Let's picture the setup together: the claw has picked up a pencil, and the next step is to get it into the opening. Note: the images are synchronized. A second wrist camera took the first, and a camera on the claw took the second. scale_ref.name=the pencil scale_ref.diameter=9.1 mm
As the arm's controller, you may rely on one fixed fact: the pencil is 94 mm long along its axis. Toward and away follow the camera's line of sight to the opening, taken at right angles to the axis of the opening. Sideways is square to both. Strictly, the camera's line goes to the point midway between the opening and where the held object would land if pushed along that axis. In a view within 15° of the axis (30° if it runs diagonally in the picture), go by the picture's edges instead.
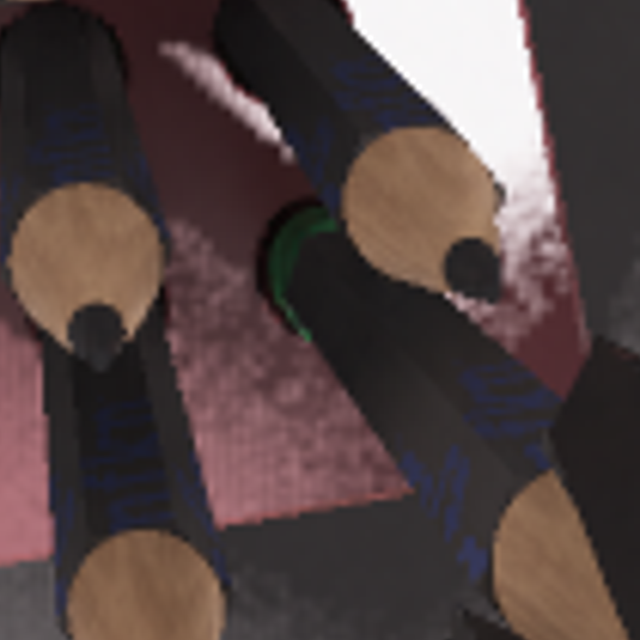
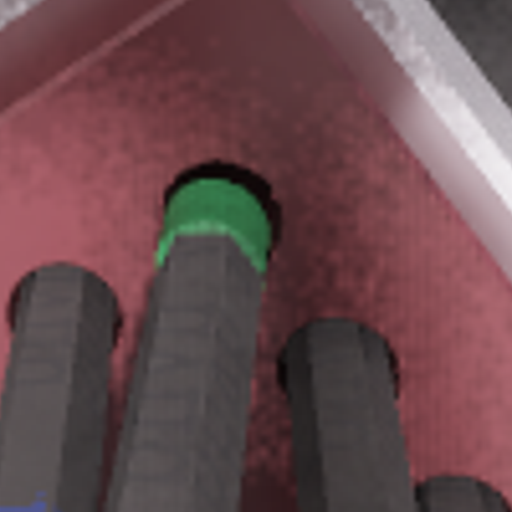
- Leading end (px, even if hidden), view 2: (217, 221)
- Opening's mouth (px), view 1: (325, 268)
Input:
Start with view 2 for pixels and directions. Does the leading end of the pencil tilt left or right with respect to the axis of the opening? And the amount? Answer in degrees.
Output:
Right, 5°
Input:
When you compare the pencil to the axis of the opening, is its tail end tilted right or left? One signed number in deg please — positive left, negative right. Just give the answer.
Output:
+5
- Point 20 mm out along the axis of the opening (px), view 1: (371, 349)
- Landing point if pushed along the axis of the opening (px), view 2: (217, 218)
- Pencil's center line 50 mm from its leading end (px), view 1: (457, 416)
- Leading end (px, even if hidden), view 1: (328, 266)
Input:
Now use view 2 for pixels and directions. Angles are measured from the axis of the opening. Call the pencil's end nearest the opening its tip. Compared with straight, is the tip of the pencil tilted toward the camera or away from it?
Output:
The tip is tilted 3° toward the camera.
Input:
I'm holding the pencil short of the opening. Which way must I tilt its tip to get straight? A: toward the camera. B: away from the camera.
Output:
B
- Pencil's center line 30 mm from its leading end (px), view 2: (184, 427)
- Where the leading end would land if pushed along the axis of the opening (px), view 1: (327, 265)
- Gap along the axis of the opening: 1 mm
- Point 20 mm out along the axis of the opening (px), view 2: (223, 333)
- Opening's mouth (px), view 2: (220, 219)
